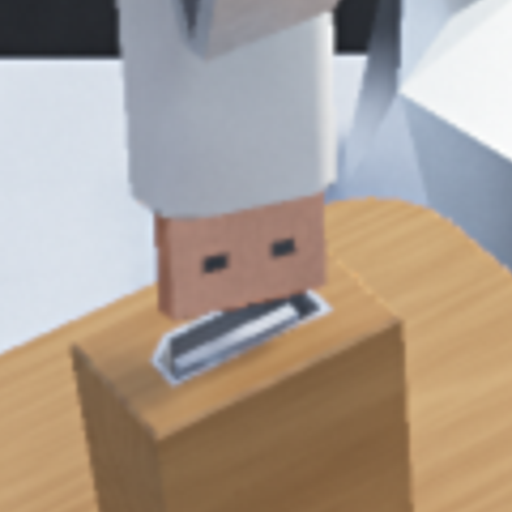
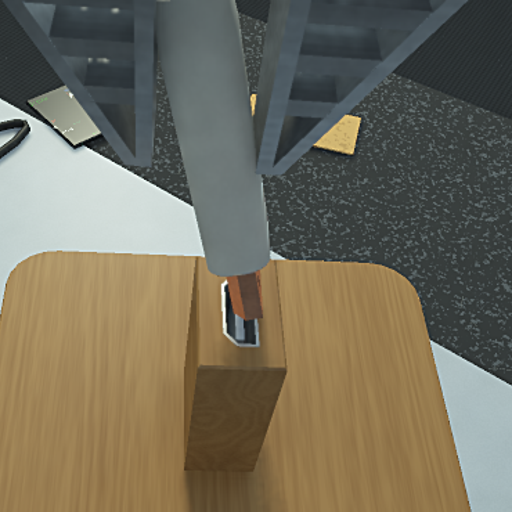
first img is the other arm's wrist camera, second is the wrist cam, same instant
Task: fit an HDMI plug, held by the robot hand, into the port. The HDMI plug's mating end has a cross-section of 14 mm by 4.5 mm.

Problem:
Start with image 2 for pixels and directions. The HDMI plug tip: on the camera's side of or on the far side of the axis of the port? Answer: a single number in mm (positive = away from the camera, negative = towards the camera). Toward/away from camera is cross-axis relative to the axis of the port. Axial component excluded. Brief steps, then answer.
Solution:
Image 2: tip at (247, 293), port at (239, 309)
Image 1: tip at (238, 297), port at (235, 329)
Let g be the gap along the axis, d the offset away from image 2's camera, and s the offset to the right in image 2
s ≈ 0.8 mm
In image 2 it looks 2.8 mm out along the axis: 0.65 g + 0.76 d = 2.8
In image 1 it looks 0.5 mm across the axis (right is positive): 0.96 d + 0.27 s = 0.5
Solving: g = 4.0 mm, d = 0.3 mm
=> +0.3

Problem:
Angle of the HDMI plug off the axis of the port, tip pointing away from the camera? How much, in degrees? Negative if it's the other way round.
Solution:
-9

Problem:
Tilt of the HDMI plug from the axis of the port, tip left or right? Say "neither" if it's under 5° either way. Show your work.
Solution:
Tip at (247, 293)
30 mm back along its center line: (213, 107)
If it were straight, that would be at (282, 130)
The difference has a component of 73.4 px left
At about 7.97 px/mm, that's 73.4 / 7.97 = 9.2 mm
Its rear end leans asin(9.2 / 30) = 18° that way, so its tip points right
=> Right
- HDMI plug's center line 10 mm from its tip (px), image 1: (232, 179)
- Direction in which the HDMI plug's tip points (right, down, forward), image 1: [0.03, 0.92, 0.39]
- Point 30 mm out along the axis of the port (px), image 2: (270, 157)
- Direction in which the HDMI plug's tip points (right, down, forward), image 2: [0.22, 0.68, 0.70]
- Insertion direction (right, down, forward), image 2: [-0.06, 0.52, 0.85]
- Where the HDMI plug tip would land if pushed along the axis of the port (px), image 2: (244, 308)
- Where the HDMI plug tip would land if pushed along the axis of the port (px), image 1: (242, 333)

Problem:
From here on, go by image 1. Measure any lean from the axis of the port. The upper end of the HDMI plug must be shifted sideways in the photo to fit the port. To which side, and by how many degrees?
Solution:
Left, 4°

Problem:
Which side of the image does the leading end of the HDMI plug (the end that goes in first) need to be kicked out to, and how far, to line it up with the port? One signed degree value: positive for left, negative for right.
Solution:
-4°
